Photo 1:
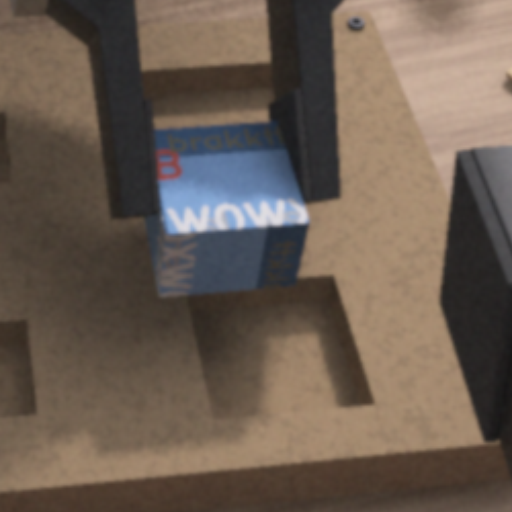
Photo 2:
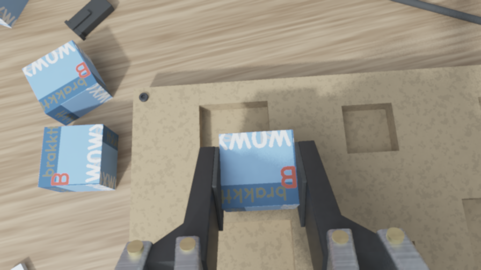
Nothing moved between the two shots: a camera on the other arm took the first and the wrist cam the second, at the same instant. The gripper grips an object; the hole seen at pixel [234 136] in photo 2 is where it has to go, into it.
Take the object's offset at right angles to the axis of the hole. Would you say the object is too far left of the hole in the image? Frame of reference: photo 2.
No
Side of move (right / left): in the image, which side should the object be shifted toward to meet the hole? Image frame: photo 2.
Left
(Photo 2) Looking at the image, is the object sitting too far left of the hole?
No
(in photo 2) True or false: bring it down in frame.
False
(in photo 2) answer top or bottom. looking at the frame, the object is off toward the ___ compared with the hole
bottom
